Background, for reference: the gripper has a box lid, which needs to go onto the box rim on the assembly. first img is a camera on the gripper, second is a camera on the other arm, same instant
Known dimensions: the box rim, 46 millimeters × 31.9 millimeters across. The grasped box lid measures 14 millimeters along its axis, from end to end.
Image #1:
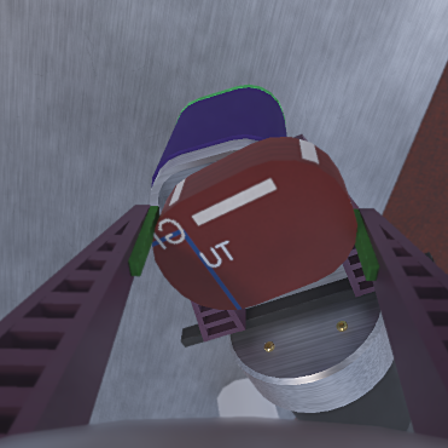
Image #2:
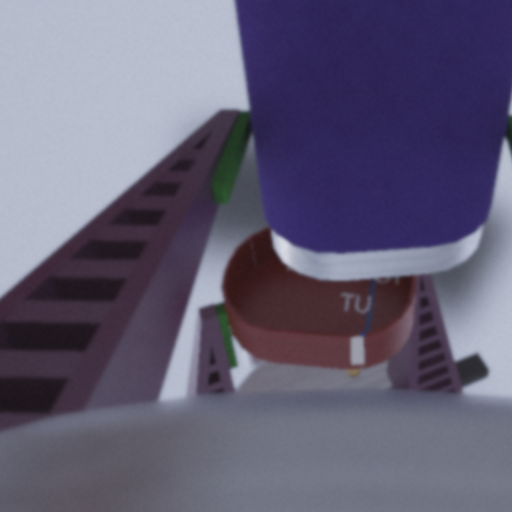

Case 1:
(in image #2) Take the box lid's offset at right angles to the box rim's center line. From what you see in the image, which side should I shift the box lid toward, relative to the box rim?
The right
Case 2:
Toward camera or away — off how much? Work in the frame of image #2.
6 mm away from the camera.
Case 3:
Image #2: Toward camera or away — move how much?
6 mm toward the camera.
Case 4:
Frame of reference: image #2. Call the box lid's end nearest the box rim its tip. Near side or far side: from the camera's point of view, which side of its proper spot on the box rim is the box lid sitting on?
Far side
